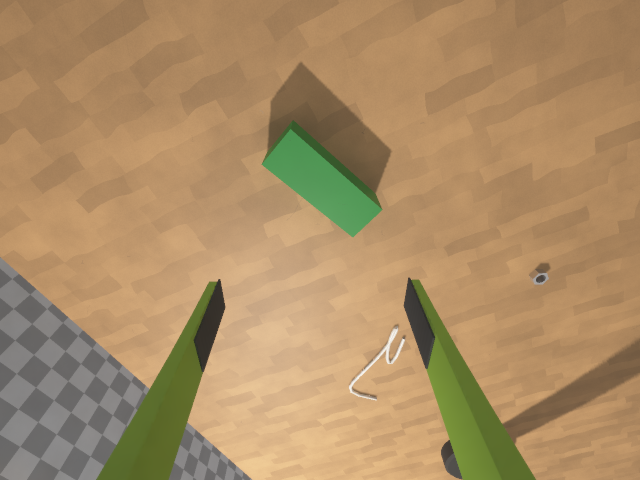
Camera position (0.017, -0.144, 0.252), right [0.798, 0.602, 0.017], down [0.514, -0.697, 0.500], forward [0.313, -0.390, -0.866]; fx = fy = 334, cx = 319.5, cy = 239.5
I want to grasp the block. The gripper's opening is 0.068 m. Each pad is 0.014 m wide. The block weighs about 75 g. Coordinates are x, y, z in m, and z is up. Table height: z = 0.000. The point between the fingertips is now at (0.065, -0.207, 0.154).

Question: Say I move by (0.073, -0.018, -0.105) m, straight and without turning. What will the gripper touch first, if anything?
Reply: Nothing

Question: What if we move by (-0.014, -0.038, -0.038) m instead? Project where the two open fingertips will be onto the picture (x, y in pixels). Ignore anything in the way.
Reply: (177, 280) and (313, 279)

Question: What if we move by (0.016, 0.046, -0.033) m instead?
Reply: (327, 191) and (489, 190)

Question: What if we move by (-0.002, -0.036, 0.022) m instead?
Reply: (154, 396) and (346, 393)

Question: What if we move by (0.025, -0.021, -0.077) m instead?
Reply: (272, 254) and (381, 253)

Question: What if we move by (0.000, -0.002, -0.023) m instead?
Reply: (232, 263) and (389, 262)

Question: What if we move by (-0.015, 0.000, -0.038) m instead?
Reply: (212, 224) and (362, 223)

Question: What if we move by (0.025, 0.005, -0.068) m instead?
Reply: (295, 231) and (415, 230)
